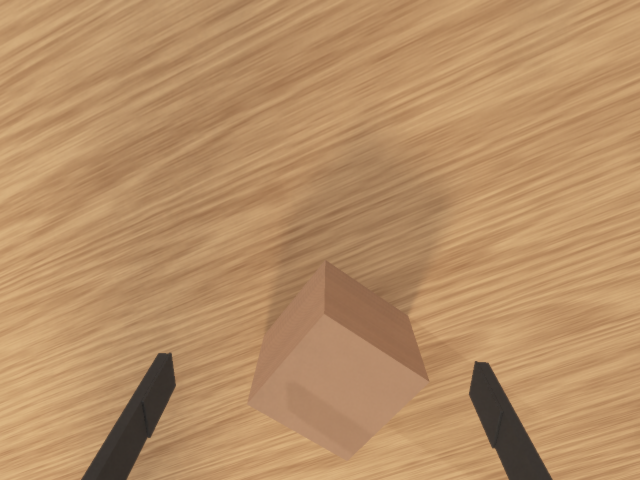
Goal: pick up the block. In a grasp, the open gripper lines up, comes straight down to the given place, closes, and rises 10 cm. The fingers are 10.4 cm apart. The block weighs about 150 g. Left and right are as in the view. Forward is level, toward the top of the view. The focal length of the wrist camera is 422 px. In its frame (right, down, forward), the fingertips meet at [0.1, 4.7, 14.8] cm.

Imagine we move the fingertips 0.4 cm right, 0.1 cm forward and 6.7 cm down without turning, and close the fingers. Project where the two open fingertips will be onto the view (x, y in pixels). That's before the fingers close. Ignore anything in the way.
[228, 279] and [437, 285]

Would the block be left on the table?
Yes.

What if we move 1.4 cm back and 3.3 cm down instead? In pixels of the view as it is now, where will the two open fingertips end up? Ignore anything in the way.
[203, 346] and [443, 352]

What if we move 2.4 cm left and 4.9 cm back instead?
[128, 469] and [392, 477]
